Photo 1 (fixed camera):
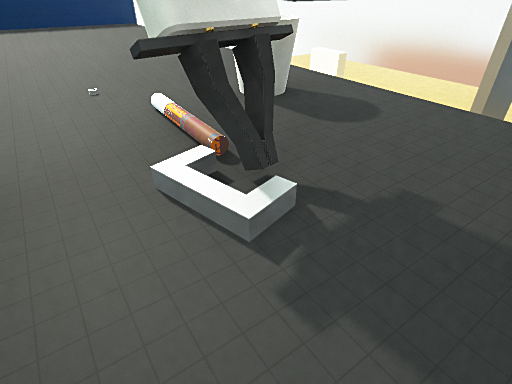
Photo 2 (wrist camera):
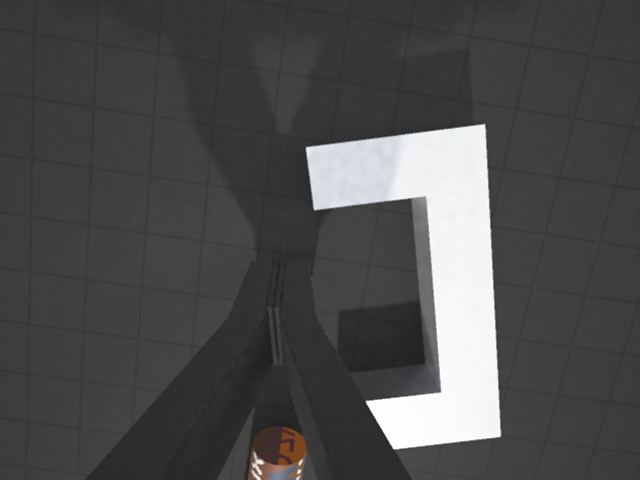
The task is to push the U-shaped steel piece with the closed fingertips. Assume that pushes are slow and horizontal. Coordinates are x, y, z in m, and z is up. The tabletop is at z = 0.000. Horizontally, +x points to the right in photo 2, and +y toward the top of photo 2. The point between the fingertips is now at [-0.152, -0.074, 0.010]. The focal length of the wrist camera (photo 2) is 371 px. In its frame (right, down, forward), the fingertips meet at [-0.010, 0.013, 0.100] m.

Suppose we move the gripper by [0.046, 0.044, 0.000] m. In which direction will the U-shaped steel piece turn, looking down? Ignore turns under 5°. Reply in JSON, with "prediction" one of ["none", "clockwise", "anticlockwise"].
{"prediction": "clockwise"}

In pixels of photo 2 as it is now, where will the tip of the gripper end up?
[461, 119]

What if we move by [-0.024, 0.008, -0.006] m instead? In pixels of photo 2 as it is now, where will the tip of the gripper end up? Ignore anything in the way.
[197, 257]

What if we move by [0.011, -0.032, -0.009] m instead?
[320, 381]
